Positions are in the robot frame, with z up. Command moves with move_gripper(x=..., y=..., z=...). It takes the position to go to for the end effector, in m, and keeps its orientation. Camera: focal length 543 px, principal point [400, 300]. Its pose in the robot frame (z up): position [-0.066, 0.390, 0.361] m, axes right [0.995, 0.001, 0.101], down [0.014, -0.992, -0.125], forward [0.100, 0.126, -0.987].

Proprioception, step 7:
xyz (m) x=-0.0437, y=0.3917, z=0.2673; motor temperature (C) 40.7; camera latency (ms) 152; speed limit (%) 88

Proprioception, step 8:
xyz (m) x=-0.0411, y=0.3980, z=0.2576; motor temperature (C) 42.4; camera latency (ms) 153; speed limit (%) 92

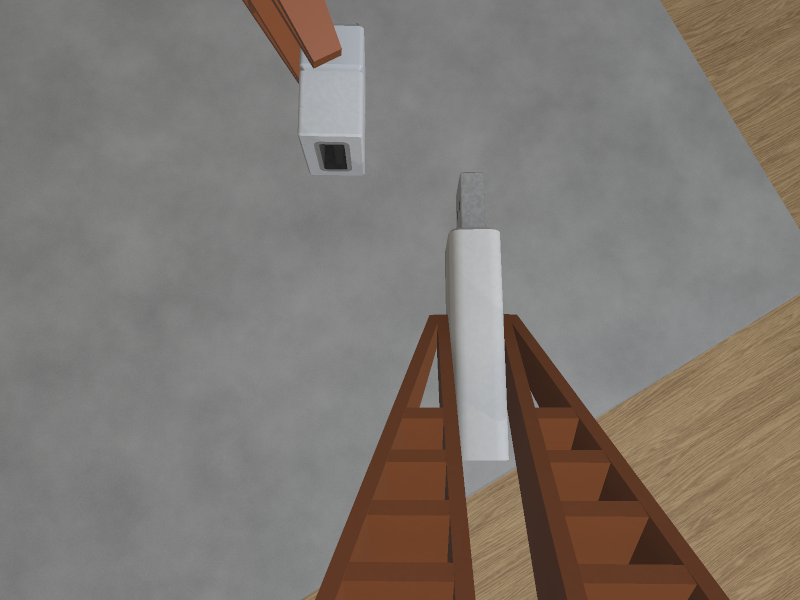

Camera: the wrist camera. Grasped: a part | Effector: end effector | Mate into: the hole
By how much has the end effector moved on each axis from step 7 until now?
x=0.0026, y=0.0063, z=-0.0097

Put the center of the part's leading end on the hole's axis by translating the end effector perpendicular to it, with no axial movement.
move_gripper(x=-0.0684, y=0.3979, z=0.2548)

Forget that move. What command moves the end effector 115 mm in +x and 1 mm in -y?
move_gripper(x=0.0739, y=0.3970, z=0.2576)

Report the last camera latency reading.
153 ms
